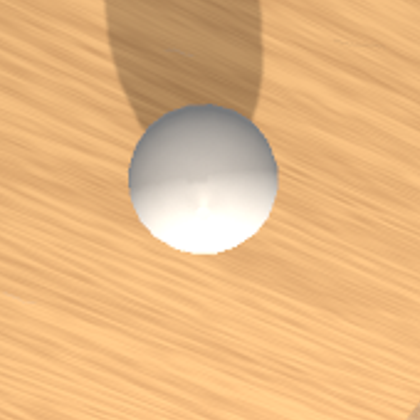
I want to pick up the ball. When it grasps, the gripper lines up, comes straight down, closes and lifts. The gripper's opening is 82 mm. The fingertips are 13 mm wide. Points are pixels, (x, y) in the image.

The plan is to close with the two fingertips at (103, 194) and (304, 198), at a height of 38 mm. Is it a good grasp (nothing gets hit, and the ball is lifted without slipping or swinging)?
Yes
